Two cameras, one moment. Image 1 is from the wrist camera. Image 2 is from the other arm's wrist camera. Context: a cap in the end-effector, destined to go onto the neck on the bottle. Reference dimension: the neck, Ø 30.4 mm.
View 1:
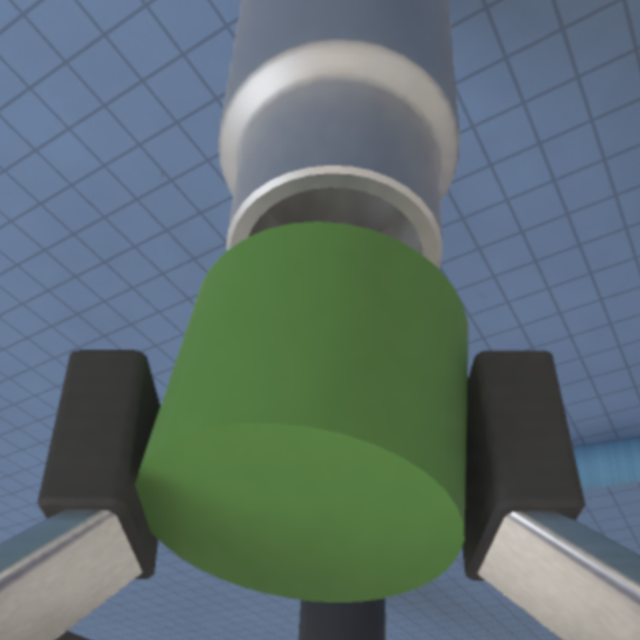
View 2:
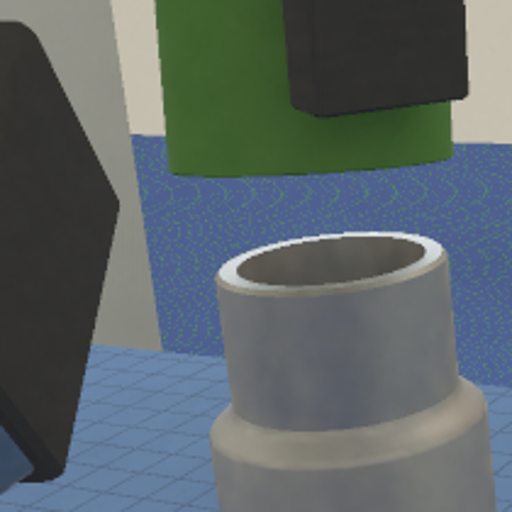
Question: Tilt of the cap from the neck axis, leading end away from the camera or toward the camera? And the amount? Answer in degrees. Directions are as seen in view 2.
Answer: toward, 6.6°
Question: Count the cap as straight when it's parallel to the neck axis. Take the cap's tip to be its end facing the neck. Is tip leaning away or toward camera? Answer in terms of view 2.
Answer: toward
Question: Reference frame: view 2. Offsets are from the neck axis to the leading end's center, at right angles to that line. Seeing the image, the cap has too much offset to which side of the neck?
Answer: The left
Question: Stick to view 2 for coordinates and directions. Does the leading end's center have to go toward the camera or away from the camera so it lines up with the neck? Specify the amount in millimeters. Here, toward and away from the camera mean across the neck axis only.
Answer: away, 0.3 mm
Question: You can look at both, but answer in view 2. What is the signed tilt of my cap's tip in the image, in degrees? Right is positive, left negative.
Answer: -2.5°
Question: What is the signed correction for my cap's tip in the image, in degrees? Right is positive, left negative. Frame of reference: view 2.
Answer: 2.5°
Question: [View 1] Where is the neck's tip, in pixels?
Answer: [333, 261]
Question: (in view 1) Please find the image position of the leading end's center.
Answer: [329, 336]
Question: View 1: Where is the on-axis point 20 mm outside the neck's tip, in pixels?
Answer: [328, 373]
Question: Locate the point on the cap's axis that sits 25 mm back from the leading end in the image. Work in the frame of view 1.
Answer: [302, 490]
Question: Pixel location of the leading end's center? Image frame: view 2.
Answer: [313, 164]
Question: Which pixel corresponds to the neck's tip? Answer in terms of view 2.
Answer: [331, 259]
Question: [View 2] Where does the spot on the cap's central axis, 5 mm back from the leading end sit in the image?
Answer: [310, 125]
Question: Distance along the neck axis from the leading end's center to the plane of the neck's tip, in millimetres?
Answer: 13.0 mm
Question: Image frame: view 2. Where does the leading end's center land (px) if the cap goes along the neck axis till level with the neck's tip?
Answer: [324, 260]
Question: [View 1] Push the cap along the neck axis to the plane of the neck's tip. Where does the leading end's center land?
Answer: [332, 266]
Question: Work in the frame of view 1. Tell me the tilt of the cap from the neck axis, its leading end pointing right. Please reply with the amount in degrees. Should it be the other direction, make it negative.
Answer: 5.2
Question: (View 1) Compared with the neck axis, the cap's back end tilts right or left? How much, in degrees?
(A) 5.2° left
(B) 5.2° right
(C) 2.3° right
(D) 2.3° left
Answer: A
